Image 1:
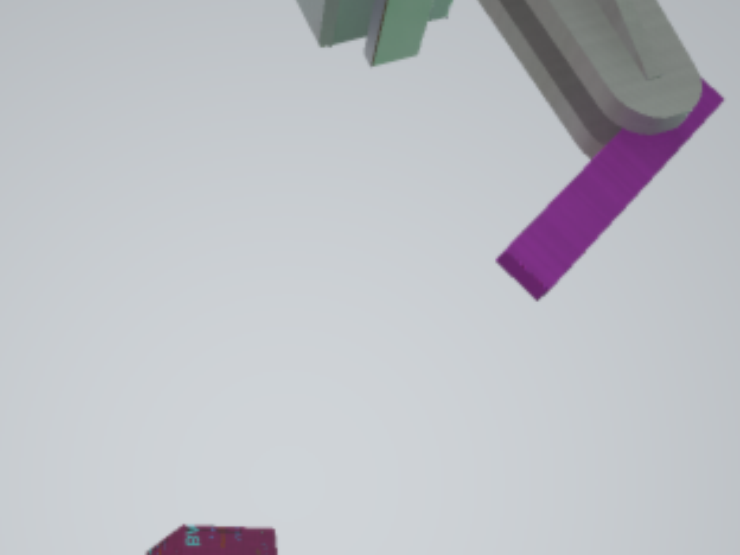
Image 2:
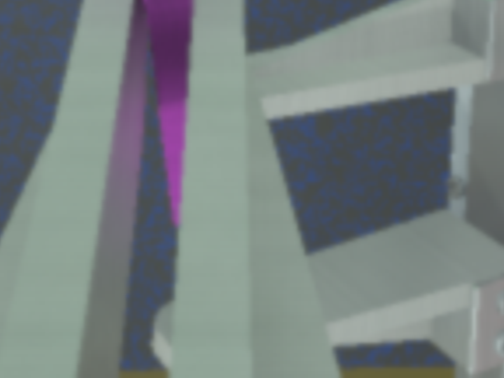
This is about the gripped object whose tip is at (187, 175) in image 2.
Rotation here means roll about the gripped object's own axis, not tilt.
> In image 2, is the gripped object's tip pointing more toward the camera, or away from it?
Away
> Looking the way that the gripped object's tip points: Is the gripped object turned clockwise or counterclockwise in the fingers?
Counterclockwise
